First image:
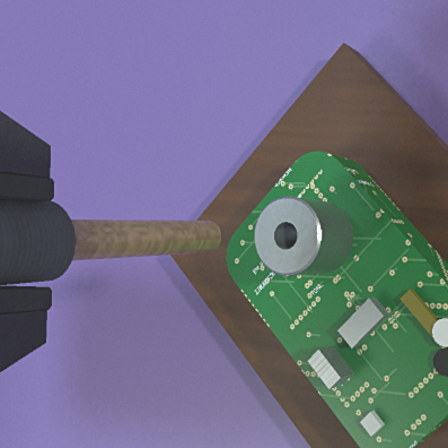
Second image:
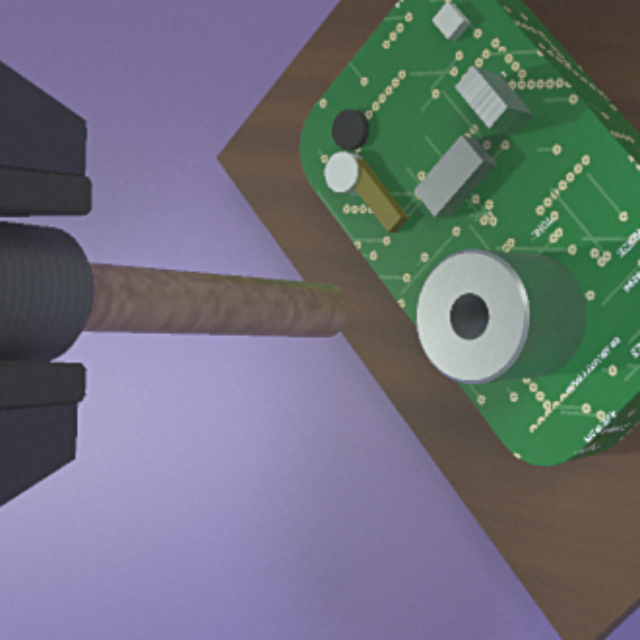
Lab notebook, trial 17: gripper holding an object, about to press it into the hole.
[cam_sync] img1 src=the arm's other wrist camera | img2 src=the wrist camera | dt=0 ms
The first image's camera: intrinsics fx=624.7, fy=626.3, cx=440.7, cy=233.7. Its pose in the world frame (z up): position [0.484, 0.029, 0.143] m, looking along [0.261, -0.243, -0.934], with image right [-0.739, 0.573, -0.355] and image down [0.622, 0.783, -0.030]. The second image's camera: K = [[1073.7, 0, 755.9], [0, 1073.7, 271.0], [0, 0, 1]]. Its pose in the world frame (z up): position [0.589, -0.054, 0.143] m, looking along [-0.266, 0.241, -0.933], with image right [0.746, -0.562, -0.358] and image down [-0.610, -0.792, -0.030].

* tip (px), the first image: [209, 236]
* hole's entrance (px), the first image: [285, 235]
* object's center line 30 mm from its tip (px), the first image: [6, 241]
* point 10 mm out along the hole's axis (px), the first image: [249, 234]
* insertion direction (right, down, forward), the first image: [0.36, 0.03, 0.93]
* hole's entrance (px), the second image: [469, 316]
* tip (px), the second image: [328, 310]
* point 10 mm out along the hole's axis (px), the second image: [406, 317]
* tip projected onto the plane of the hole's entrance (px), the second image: [466, 310]
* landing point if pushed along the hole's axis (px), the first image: [287, 239]
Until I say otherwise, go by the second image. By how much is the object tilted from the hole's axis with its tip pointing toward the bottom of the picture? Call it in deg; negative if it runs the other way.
2.6
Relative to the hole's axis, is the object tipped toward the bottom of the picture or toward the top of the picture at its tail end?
up
